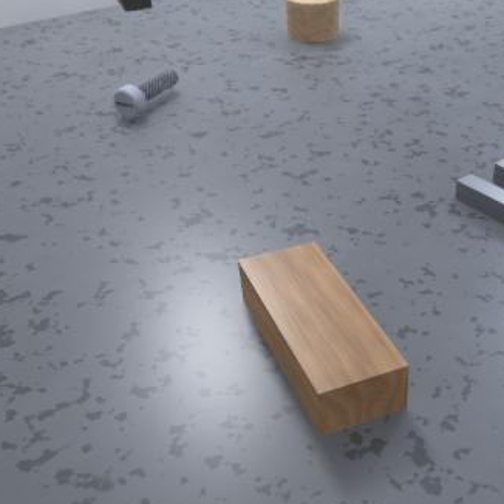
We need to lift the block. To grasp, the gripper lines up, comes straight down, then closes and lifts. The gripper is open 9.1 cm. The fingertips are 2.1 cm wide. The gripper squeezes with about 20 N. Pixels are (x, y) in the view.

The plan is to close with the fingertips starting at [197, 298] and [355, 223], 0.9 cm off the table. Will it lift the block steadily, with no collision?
No.
